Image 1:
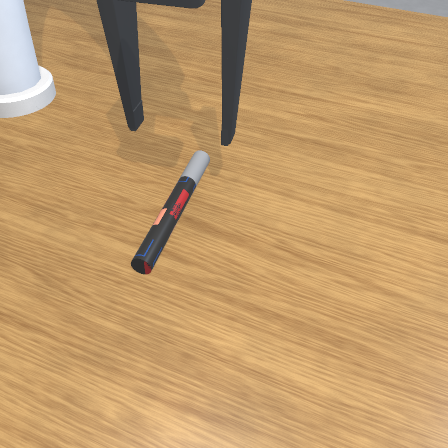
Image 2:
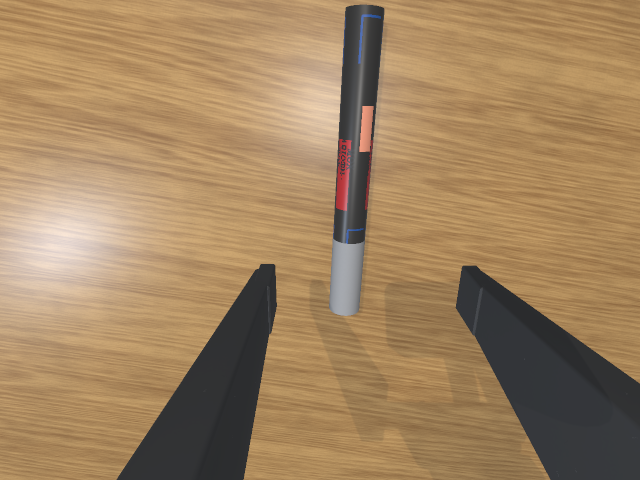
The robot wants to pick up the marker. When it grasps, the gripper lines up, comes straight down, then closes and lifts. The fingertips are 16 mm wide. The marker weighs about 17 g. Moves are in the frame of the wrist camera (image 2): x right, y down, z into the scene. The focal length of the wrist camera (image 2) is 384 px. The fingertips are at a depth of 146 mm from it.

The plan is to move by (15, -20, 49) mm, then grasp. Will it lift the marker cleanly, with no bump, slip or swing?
Yes

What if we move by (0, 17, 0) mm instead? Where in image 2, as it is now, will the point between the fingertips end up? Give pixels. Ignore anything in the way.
(367, 330)

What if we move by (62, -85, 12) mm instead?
(514, 75)
